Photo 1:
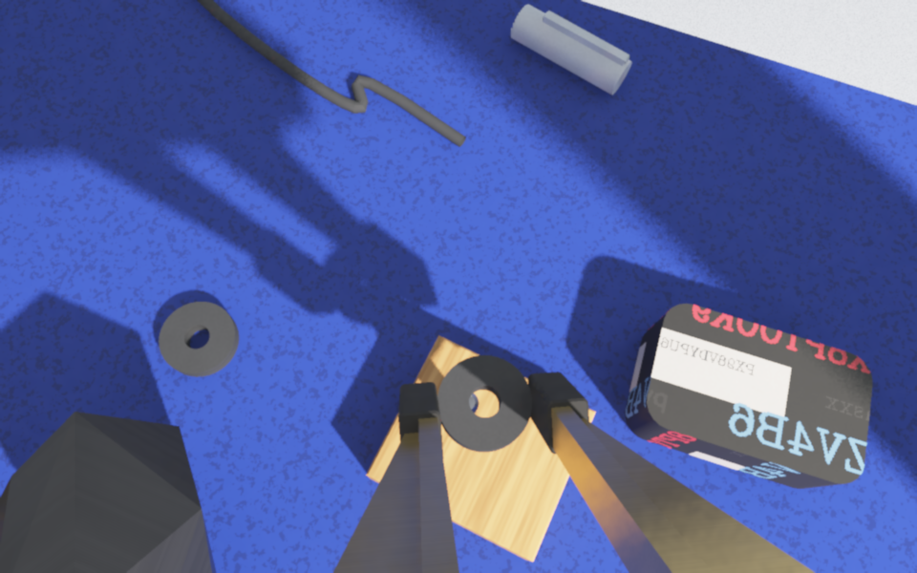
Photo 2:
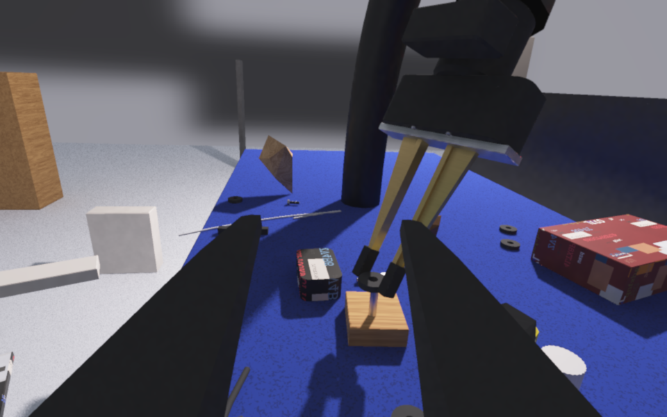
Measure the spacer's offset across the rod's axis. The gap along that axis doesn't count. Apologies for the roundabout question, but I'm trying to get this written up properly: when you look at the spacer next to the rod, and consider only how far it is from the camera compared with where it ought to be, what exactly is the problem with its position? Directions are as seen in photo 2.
It's too far from the camera

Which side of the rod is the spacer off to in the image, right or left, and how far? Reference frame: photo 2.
Left, 2 mm
